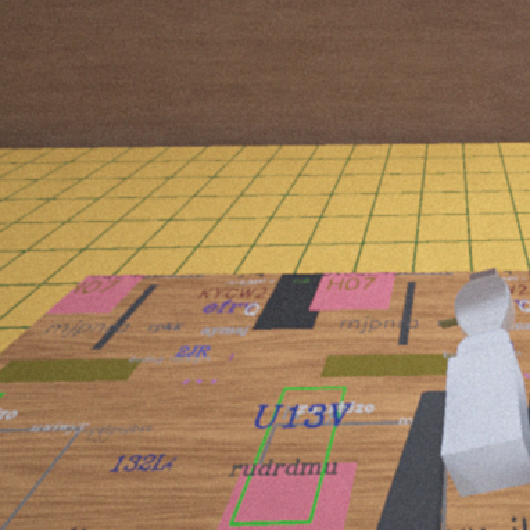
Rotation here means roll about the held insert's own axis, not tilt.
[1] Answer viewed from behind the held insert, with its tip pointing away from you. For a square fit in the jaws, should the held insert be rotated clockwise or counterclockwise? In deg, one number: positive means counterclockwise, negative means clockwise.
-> -17
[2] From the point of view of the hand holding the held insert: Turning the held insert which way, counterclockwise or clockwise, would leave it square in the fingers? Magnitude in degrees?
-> Clockwise, 17°
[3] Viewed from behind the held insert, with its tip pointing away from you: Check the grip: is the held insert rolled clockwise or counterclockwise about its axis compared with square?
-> Counterclockwise
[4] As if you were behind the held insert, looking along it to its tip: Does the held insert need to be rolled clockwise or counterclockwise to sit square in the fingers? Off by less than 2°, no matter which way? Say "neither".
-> Clockwise
